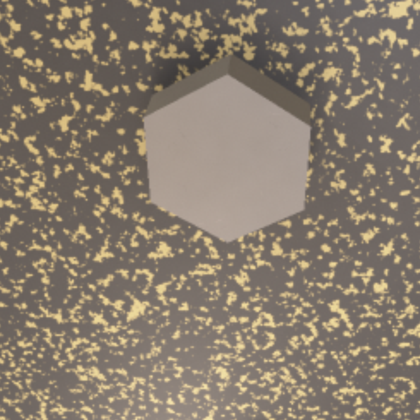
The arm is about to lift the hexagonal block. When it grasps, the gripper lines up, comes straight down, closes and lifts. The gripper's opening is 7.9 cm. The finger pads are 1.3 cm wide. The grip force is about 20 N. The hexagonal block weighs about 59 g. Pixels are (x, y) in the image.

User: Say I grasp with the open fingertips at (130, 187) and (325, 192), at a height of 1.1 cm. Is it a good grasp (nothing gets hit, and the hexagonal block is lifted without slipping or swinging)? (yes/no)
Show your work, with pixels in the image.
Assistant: Way in: clear.
The fingers overlap it by 0.9 cm from their tips.
Width at the pads: 6.0 cm
Once gripped, the pads press on it head-on.
Weight: about 59 g
Center of mass: (229, 153), 1.6 cm horizontally from the middle of where it's gripped
The pads can hold that.
Answer: yes
